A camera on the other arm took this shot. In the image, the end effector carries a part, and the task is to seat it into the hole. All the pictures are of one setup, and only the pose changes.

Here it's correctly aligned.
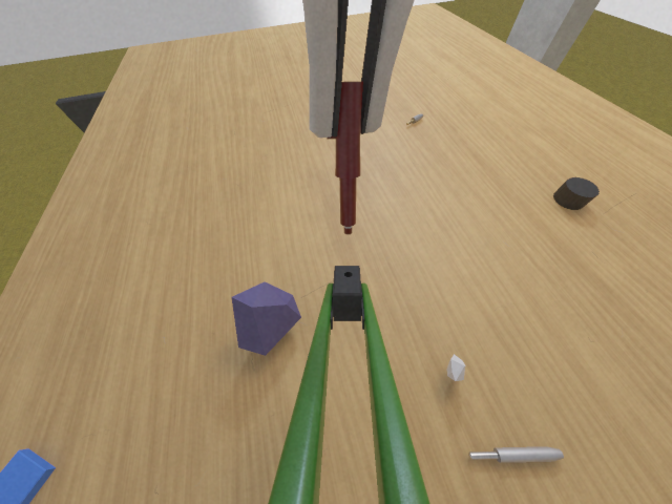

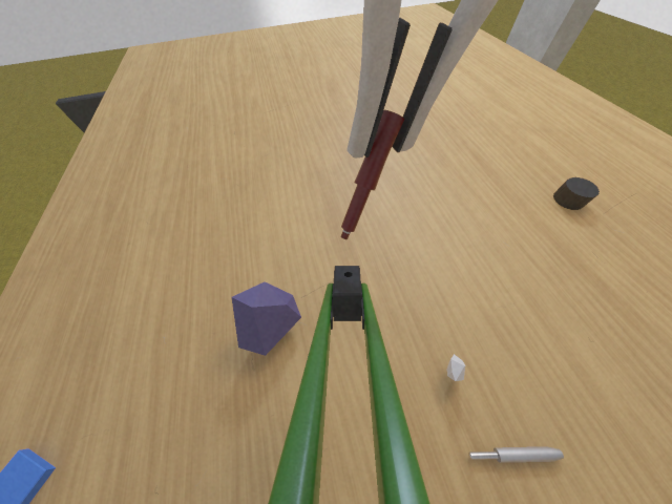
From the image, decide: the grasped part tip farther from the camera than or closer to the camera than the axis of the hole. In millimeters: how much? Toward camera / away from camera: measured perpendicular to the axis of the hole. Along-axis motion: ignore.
5.3 mm farther
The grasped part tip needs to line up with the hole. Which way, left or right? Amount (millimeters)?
1.8 mm right
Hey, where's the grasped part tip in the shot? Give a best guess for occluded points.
(344, 238)

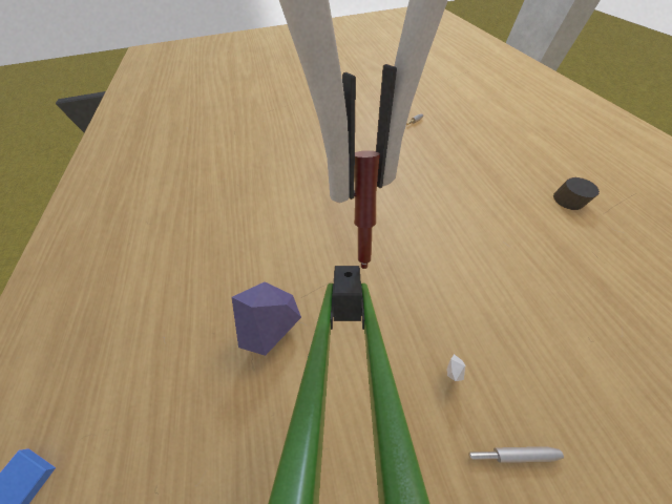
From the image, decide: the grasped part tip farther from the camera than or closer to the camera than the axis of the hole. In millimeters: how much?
4.5 mm farther
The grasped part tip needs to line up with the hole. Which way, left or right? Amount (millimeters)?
7.7 mm left
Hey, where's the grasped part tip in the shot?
(364, 266)

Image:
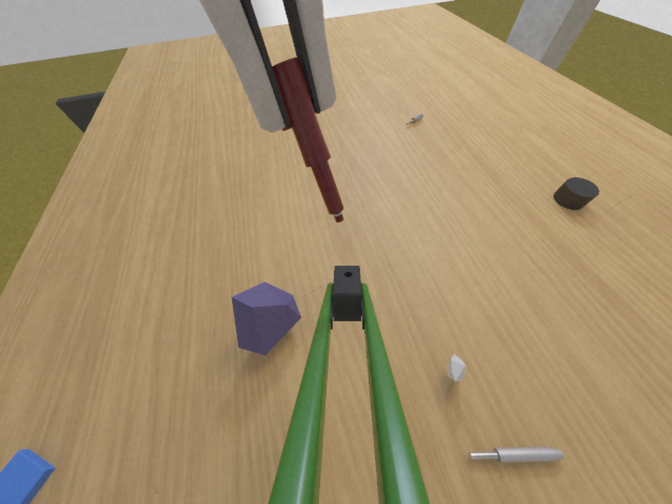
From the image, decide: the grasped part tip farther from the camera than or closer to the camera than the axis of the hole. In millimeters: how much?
1.8 mm closer
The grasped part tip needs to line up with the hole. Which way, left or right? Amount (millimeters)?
3.4 mm right
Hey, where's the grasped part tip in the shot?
(339, 220)

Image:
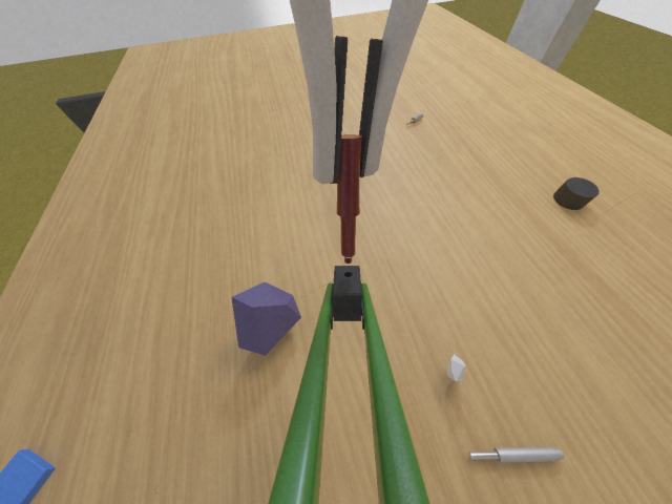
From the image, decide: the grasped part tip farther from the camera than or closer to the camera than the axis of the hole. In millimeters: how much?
0.1 mm farther
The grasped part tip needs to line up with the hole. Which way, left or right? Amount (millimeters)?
0.0 mm
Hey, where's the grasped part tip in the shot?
(348, 261)

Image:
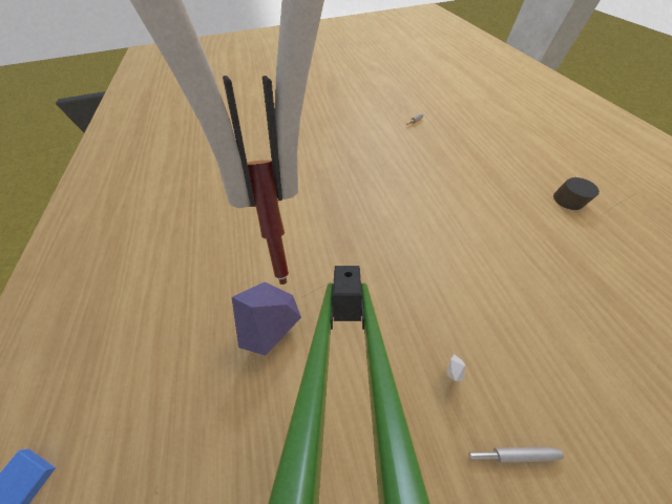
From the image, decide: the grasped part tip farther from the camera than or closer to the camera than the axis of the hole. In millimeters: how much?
1.1 mm closer
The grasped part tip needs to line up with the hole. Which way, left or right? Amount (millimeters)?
30.9 mm right
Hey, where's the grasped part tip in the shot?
(283, 282)

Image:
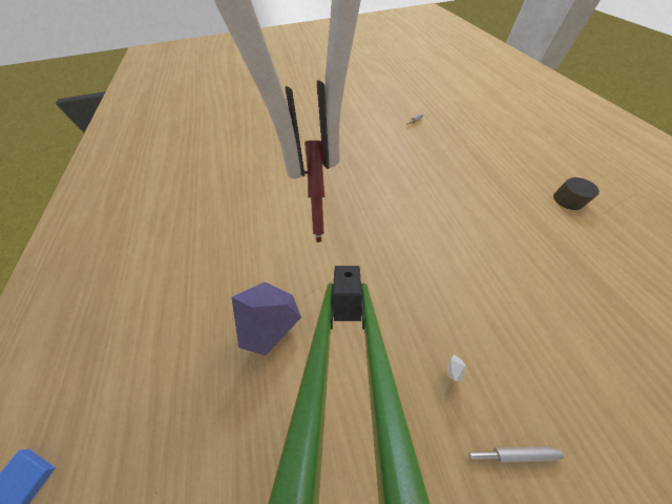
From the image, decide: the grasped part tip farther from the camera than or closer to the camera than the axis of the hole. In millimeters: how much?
27.8 mm farther
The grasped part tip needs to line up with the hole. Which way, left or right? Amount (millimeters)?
14.6 mm right
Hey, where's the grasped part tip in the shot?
(319, 241)

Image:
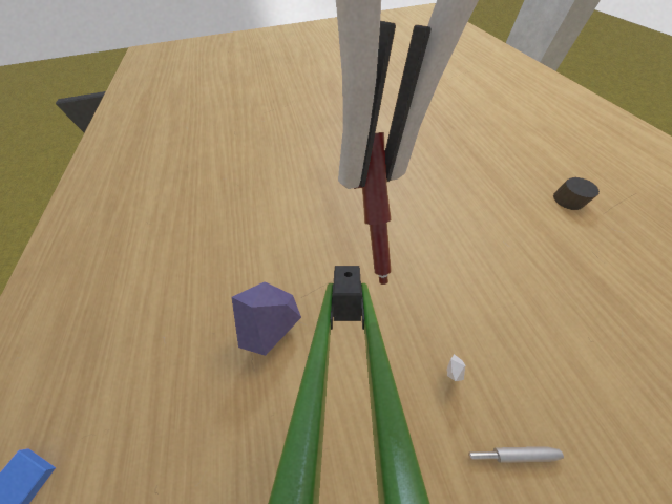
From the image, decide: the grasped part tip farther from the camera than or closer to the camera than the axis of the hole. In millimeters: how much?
16.7 mm closer
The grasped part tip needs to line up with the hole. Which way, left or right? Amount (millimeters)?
15.5 mm left
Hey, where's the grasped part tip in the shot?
(383, 282)
